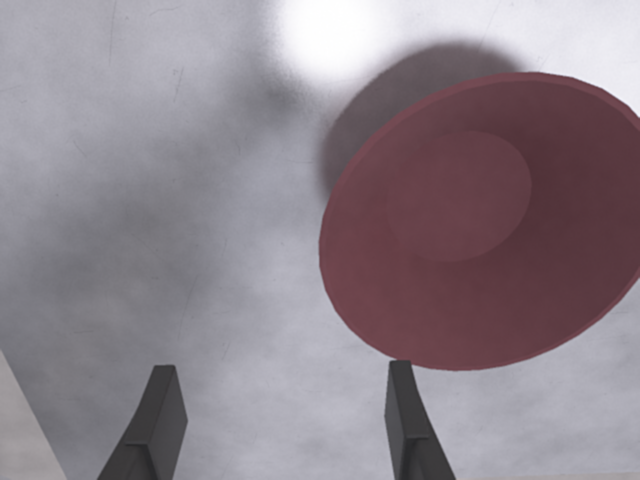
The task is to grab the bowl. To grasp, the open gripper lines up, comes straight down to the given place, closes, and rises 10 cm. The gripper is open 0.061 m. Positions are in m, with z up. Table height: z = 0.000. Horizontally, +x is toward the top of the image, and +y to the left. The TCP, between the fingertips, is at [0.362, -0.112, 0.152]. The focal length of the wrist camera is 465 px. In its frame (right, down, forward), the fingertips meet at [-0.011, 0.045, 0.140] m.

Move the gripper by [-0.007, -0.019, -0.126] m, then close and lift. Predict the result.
It swings in the fingers, since they grip too far from its center of mass.

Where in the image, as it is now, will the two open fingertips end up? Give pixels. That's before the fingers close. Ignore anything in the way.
[275, 217] and [388, 216]

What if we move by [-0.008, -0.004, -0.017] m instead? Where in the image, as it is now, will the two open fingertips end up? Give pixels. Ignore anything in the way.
[210, 371] and [390, 367]

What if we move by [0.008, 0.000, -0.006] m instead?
[183, 359] and [385, 355]
